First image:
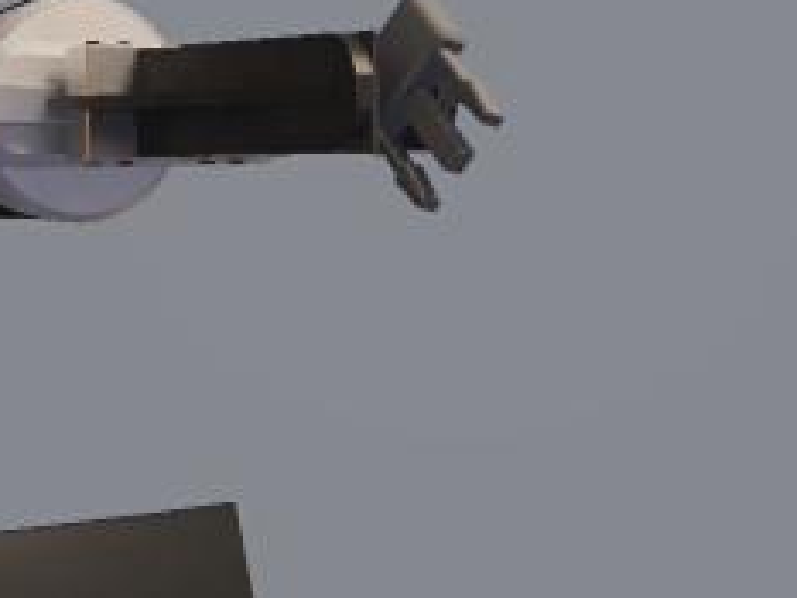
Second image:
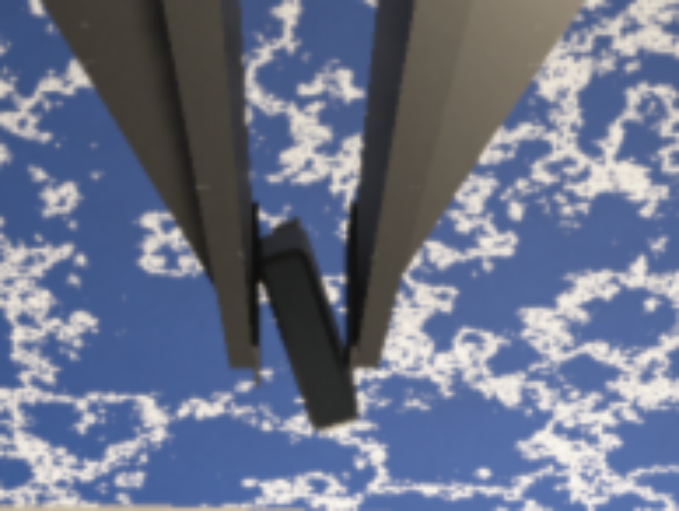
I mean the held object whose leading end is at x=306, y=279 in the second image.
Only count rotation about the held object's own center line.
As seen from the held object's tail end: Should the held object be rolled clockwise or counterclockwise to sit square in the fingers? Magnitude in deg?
clockwise, 17.6°
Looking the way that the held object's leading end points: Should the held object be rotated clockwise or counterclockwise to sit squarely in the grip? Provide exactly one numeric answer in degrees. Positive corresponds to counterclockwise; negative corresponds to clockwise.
-17.6
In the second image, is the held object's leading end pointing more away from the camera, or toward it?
away
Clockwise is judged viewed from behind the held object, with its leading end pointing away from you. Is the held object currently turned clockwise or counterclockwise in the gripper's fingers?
counterclockwise
